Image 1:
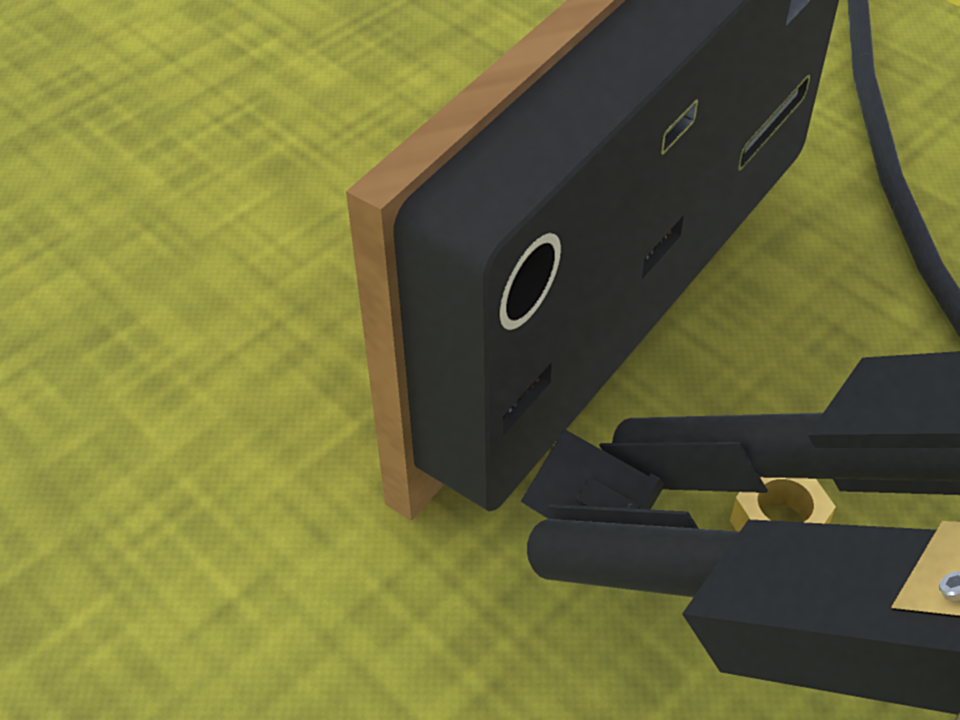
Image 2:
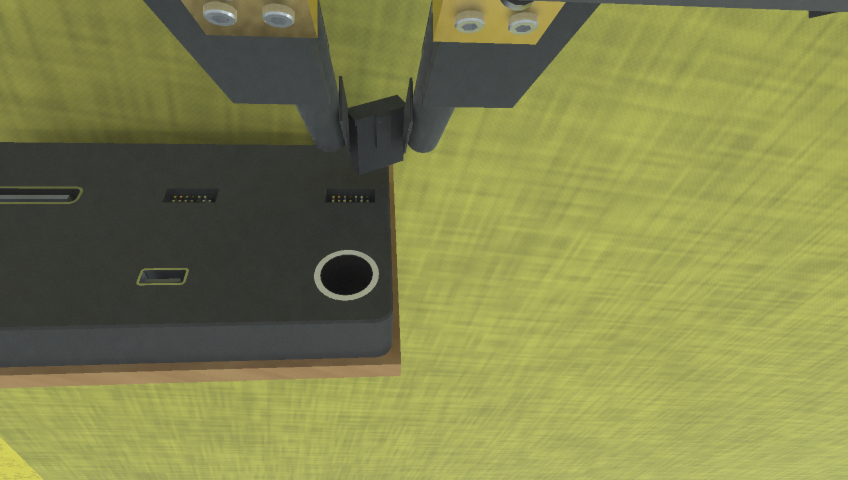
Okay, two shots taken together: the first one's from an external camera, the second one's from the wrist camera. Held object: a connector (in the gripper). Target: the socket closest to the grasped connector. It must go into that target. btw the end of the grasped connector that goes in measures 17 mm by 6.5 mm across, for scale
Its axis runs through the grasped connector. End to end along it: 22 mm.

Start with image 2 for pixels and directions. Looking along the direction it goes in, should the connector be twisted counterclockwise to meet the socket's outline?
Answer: No.
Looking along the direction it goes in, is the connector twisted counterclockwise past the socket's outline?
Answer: Yes.
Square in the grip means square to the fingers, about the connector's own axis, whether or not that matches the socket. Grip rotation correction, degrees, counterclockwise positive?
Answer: -27.3°
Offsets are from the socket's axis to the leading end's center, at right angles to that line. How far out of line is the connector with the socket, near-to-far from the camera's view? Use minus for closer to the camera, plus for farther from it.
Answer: +4 mm
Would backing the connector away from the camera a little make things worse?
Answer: Yes
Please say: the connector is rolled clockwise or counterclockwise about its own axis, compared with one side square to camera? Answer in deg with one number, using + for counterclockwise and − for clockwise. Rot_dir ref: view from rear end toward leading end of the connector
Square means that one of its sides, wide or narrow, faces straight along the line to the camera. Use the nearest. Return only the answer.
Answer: 27.4
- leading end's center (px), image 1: x=545, y=467
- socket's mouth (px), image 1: x=527, y=398
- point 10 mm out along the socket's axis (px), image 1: x=567, y=421
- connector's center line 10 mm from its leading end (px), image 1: x=587, y=492
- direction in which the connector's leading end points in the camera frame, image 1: [-0.81, -0.45, 0.38]
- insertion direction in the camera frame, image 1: [-0.81, -0.45, 0.38]
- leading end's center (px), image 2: x=377, y=162
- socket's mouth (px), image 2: x=350, y=195
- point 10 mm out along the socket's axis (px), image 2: x=348, y=173
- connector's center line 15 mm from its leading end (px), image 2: x=377, y=126
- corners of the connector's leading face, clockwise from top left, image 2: x=350, y=164, x=394, y=150, x=403, y=161, x=359, y=175
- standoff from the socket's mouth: 11 mm
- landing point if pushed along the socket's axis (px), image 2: x=377, y=187
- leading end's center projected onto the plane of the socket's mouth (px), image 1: x=500, y=441
